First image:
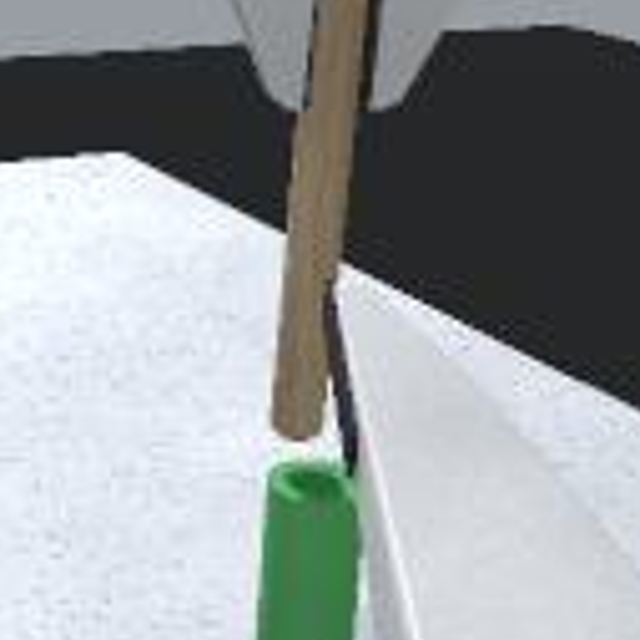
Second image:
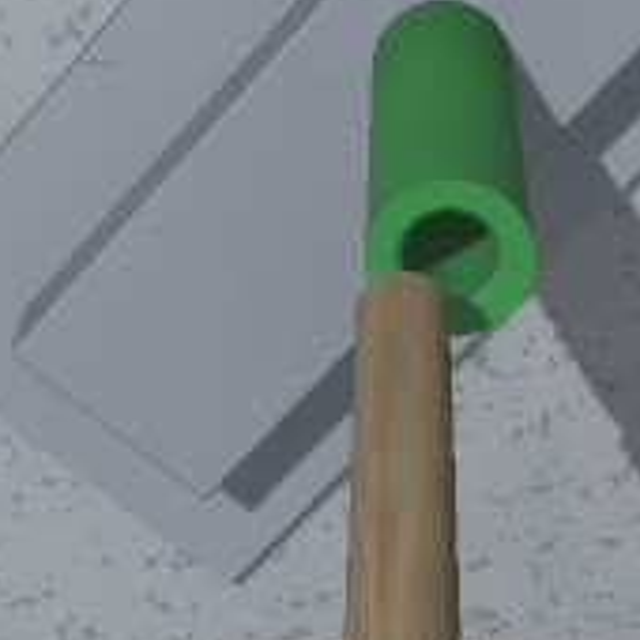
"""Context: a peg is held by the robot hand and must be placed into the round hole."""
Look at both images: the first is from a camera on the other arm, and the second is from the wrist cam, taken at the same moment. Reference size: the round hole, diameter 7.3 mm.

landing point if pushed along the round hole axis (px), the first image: x=291, y=484
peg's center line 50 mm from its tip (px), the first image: x=333, y=37
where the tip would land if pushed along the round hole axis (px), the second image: x=402, y=267
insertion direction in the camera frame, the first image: [-0.05, 0.96, 0.27]
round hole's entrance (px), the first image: x=317, y=480
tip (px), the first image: x=295, y=431
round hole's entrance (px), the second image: x=450, y=260
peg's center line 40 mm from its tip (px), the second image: x=402, y=630
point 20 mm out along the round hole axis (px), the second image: x=454, y=379
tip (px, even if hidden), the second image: x=402, y=307
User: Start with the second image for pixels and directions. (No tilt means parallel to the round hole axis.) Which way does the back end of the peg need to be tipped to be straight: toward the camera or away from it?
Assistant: The back end needs to be tipped toward the camera.
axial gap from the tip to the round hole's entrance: 7 mm
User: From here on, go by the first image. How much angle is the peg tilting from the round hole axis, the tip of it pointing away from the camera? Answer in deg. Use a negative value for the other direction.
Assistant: +3
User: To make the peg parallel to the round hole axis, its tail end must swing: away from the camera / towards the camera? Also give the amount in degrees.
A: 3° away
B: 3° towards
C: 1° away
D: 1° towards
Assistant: A
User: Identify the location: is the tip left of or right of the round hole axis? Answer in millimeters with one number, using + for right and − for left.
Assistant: -3
